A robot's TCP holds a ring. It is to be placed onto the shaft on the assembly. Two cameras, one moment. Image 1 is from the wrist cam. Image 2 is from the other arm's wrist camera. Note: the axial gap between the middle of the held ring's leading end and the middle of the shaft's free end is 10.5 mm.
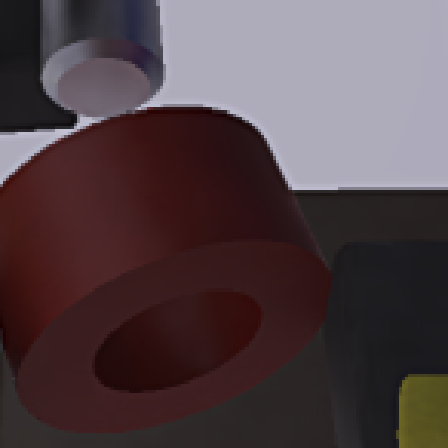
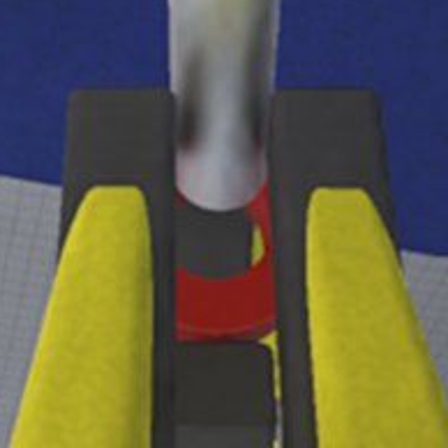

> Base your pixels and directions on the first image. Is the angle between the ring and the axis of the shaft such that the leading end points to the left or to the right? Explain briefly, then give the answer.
Leading end at [123, 206]
10 mm back along its center line: [171, 324]
If it were straight, that would be at [130, 329]
The difference has a component of 41.3 px to the right
At about 14.94 px/mm, that's 41.3 / 14.94 = 2.8 mm
Its back end leans asin(2.8 / 10) = 16° that way, so its leading end points to the left
=> left
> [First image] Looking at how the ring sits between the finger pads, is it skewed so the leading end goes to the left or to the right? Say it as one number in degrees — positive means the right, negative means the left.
-17
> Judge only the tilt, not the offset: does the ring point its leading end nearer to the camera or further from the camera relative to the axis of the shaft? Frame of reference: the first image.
nearer
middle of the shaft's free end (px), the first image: [103, 88]
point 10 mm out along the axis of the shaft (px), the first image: [108, 197]
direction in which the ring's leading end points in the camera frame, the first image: [-0.28, -0.70, 0.65]
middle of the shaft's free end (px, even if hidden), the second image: [219, 174]
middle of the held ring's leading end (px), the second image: [214, 222]
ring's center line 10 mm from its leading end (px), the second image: [210, 245]
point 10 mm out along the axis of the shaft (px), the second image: [217, 228]
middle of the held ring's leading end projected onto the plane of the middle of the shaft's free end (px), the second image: [215, 165]
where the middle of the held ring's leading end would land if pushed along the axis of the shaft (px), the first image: [117, 91]
